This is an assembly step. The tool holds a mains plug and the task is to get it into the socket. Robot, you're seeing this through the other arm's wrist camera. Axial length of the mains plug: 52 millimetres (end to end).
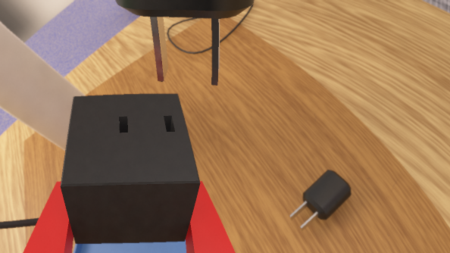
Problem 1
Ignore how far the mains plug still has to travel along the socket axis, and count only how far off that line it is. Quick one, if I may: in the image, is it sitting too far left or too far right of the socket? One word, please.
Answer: right

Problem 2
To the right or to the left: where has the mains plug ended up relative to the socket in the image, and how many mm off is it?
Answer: To the right, 10 mm

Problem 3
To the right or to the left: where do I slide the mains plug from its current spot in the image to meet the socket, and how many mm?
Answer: To the left, 10 mm

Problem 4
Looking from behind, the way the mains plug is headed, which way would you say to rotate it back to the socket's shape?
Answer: Counterclockwise.

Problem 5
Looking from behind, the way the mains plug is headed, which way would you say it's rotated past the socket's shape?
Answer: Clockwise.

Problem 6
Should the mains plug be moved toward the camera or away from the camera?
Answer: away from the camera

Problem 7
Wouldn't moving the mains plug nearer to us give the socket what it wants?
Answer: No

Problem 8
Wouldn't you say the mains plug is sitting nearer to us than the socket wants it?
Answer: Yes

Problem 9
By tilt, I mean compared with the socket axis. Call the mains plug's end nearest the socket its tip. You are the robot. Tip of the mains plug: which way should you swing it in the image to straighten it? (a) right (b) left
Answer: b

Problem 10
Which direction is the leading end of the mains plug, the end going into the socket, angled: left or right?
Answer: right

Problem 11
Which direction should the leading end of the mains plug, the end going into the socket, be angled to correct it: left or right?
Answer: left

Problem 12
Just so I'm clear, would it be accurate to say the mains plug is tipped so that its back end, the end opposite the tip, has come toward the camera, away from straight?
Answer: Yes
